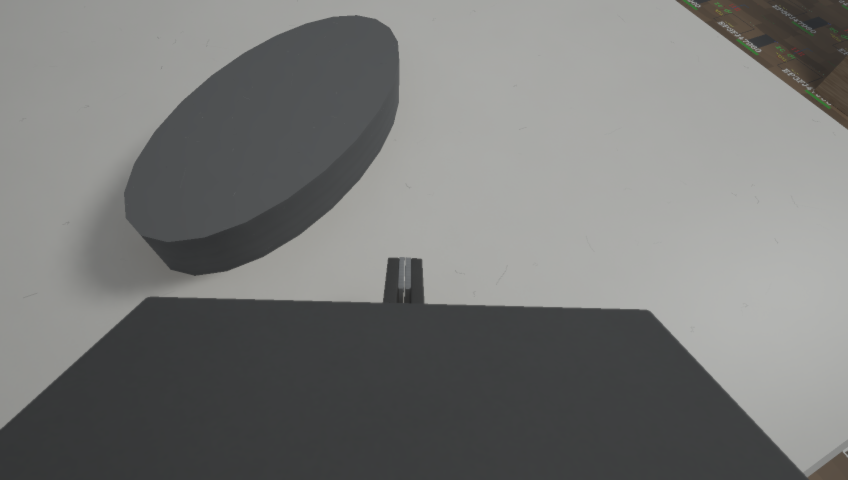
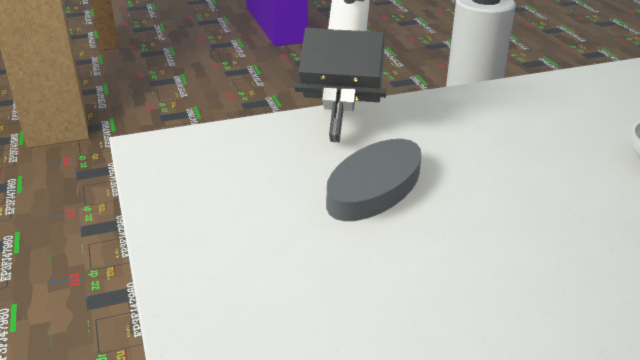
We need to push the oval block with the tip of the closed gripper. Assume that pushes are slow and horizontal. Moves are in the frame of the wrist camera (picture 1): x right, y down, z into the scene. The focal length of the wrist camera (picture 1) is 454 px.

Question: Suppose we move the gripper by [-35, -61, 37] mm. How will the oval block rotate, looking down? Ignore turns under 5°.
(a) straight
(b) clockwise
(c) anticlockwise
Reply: c
